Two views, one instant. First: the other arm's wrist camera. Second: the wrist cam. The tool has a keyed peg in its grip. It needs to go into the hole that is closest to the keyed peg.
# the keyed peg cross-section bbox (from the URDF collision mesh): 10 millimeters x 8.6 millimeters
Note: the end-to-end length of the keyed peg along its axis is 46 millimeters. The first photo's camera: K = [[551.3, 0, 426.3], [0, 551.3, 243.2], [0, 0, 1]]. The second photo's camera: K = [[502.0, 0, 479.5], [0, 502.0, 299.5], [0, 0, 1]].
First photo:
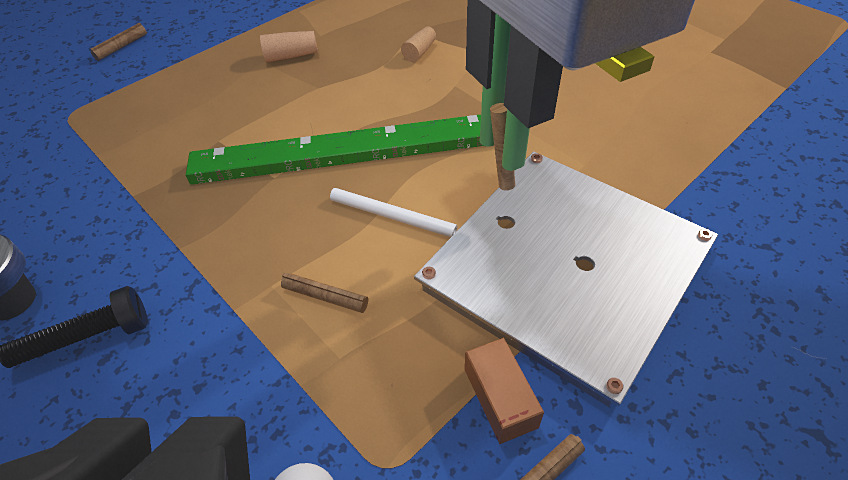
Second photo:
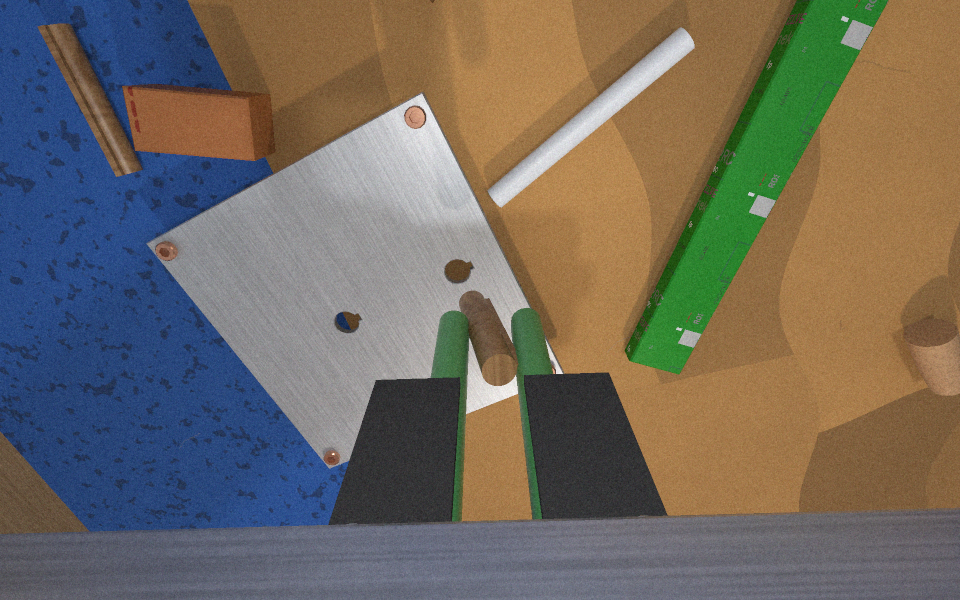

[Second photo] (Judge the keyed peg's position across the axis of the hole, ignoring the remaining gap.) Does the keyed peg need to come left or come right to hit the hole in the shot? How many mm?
Left, 6.0 mm
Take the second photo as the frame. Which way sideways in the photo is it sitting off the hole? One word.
right
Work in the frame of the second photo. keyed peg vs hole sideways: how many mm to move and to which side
6.0 mm, left
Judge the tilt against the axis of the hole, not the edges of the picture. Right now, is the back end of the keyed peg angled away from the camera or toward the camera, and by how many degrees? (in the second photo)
Toward the camera, 6 degrees
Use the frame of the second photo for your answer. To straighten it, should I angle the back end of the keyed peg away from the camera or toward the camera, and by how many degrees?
Away from the camera, 6 degrees
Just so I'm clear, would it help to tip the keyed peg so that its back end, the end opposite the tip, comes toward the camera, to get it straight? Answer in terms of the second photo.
No
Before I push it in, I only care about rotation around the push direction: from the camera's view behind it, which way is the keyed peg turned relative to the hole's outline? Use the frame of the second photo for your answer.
Clockwise
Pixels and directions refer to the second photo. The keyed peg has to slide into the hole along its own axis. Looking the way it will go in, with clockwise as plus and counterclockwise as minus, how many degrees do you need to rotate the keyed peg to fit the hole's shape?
-24°
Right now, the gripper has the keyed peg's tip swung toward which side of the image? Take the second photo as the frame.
Left
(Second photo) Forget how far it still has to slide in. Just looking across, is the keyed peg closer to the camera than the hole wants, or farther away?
farther away
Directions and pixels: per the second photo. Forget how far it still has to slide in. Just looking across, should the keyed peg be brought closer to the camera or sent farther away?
closer
